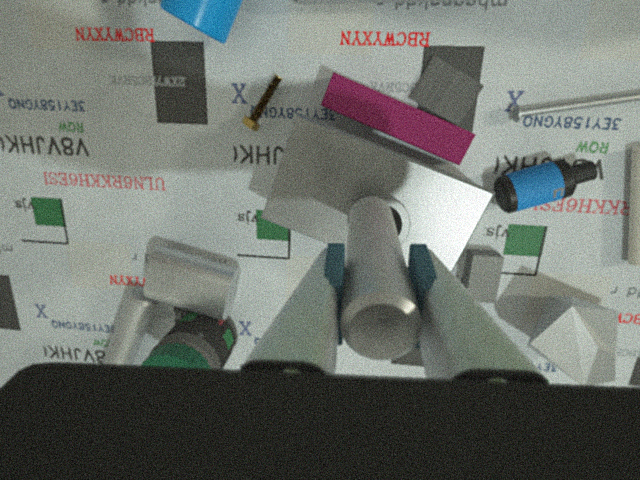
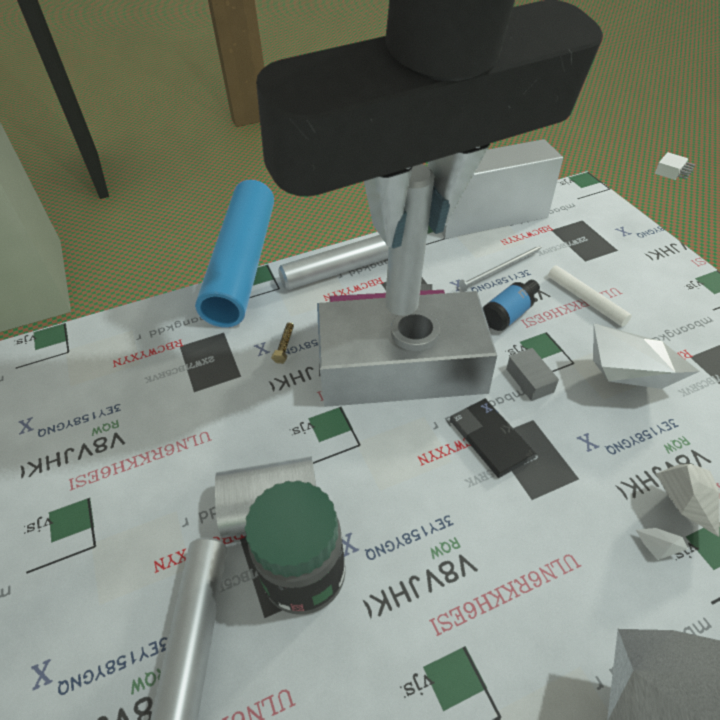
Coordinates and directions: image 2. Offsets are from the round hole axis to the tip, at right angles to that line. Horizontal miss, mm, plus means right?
-9 mm
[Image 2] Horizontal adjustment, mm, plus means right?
9 mm
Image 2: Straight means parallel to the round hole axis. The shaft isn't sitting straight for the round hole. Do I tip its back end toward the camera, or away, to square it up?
Away
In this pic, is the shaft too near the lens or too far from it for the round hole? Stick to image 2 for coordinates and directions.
Too far
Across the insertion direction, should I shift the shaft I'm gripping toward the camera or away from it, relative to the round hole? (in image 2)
I should shift it toward the camera.
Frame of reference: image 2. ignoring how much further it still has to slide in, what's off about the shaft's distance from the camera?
it's too far
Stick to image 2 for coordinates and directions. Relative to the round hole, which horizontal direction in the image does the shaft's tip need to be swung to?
Right
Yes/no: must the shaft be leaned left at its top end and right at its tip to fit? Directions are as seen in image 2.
yes
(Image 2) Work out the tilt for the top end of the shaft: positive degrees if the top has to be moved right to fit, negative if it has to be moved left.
-2°
